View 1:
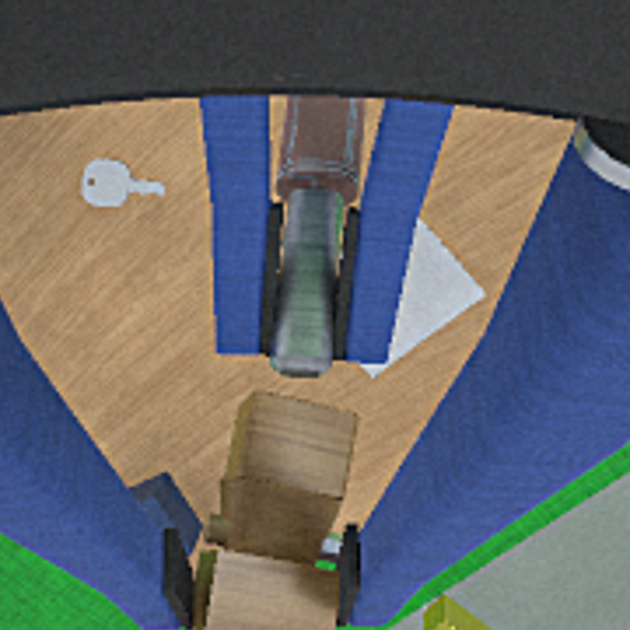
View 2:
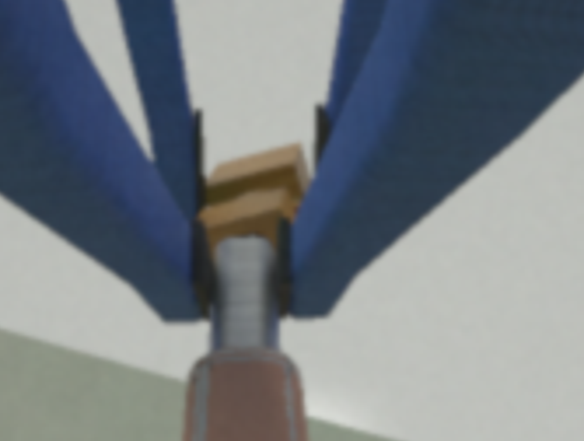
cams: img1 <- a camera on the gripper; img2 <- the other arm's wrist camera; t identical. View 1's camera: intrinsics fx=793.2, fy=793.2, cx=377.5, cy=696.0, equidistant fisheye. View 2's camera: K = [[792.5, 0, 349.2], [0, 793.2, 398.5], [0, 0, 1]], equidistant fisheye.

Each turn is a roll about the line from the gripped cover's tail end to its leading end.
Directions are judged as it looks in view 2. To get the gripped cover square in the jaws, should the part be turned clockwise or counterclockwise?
clockwise
